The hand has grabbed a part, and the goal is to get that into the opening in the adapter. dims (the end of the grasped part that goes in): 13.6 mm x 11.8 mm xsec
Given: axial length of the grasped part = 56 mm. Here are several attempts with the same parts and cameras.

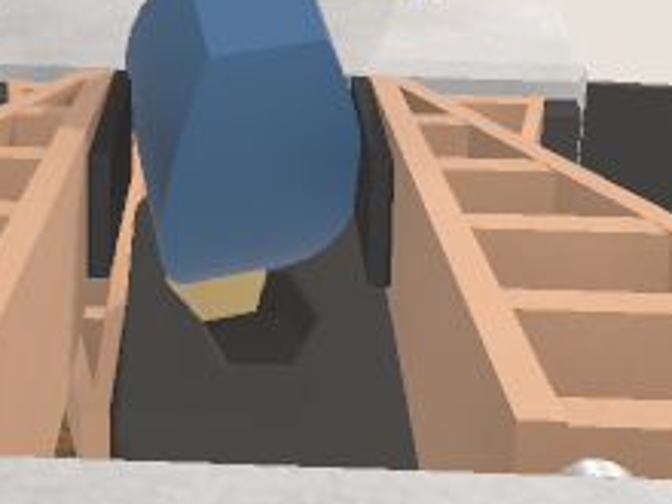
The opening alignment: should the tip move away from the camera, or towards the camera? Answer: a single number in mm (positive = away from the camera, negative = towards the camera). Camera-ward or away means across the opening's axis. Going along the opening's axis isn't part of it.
+1.5
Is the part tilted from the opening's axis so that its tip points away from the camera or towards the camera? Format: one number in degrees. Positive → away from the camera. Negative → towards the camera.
+6
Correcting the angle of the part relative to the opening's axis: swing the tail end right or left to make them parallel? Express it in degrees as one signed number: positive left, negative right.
+4
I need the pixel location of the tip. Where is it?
(218, 274)

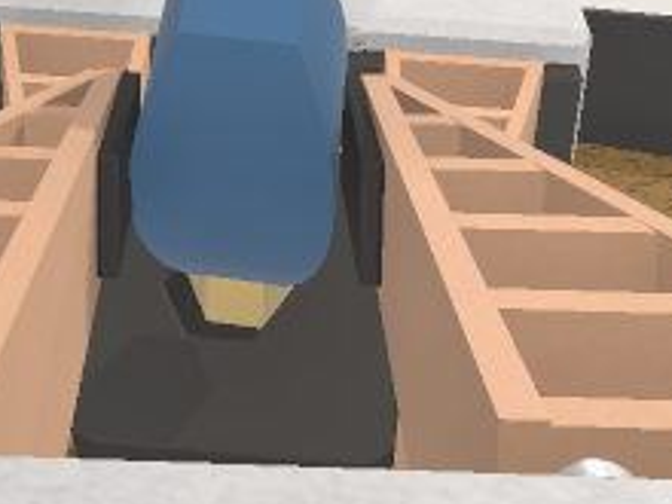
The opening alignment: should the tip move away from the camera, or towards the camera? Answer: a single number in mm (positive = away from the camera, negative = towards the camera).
+2.9
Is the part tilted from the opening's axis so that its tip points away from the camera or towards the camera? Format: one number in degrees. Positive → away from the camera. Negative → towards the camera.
0
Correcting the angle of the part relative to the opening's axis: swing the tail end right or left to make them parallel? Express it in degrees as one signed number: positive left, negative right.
0
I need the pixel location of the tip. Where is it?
(240, 282)

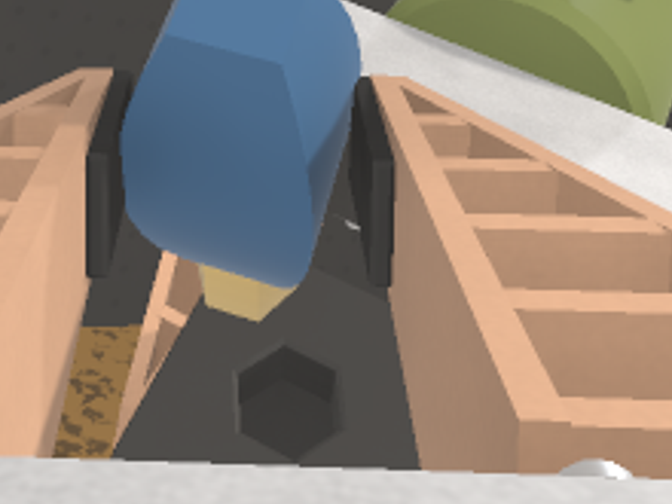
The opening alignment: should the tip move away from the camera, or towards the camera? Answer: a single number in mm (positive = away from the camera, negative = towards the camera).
-4.8
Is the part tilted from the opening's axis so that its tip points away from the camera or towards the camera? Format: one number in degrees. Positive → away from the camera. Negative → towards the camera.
+3
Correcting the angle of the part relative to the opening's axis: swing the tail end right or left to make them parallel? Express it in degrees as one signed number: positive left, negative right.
-1
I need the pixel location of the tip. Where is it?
(246, 273)

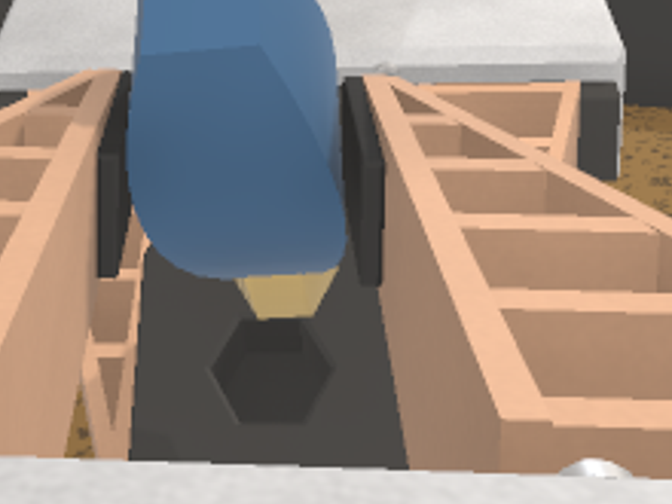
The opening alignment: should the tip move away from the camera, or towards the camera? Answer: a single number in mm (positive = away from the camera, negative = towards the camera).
-6.1
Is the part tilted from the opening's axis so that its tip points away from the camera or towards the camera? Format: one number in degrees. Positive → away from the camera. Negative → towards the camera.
+1
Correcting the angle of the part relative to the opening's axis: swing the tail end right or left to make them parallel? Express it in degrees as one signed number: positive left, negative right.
-6
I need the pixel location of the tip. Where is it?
(285, 274)

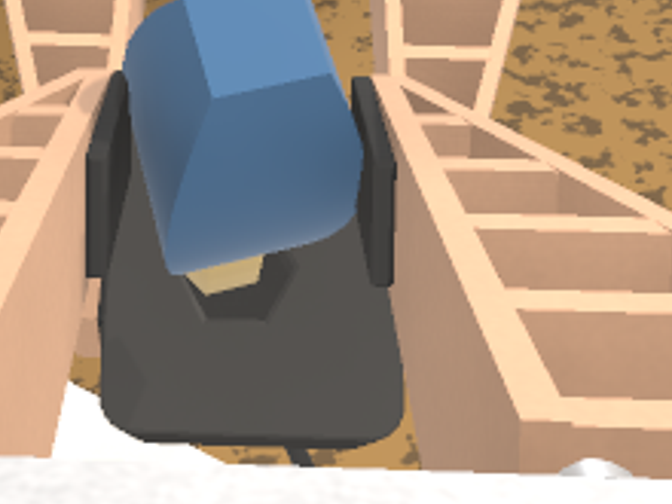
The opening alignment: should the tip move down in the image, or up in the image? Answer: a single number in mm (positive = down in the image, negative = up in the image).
+0.8
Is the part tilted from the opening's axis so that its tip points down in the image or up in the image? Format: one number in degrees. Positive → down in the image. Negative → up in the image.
+11
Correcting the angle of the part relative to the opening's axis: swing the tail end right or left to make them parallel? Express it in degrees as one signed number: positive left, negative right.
+4
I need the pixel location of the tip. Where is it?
(218, 245)

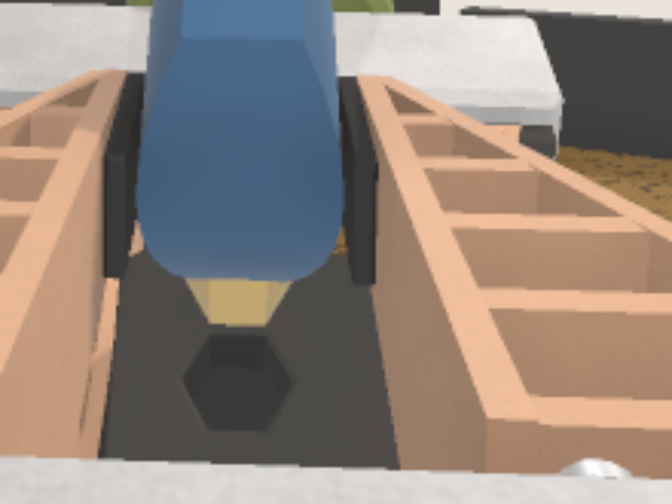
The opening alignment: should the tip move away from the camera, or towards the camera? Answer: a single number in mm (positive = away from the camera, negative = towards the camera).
0.0
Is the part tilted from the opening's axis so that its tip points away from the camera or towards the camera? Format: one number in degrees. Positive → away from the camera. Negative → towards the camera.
0
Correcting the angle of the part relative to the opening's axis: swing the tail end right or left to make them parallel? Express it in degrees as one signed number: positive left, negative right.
0
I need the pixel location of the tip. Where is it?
(238, 282)

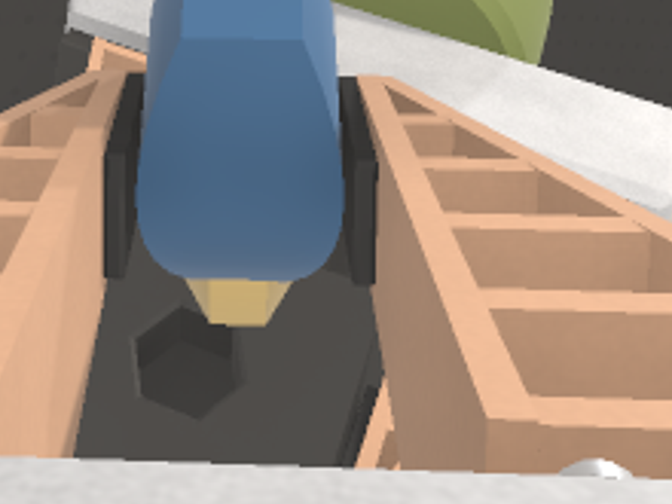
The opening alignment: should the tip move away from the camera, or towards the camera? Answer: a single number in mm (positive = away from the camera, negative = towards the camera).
-1.7
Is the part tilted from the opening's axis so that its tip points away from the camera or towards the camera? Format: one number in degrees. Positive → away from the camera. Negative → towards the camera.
0
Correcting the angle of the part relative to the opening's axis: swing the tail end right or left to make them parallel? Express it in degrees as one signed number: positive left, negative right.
-2
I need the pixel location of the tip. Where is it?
(238, 282)

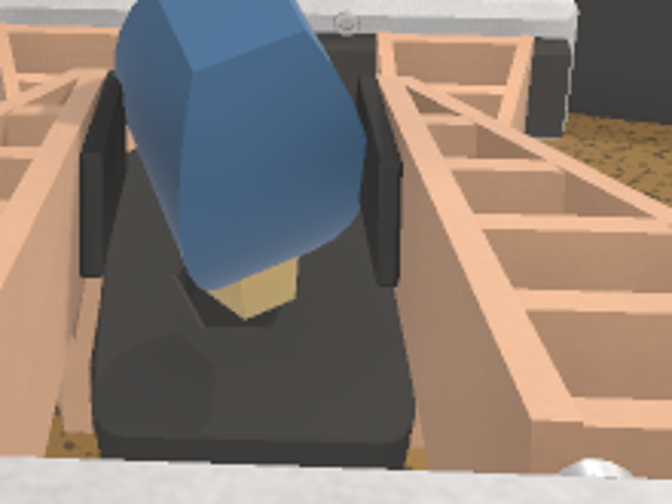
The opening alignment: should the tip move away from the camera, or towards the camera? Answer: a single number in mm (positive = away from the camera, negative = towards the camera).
+2.9
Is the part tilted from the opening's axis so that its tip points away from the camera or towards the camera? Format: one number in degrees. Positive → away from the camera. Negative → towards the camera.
+3
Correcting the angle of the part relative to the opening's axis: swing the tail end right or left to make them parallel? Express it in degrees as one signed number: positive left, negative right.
-3
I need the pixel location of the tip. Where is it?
(251, 270)
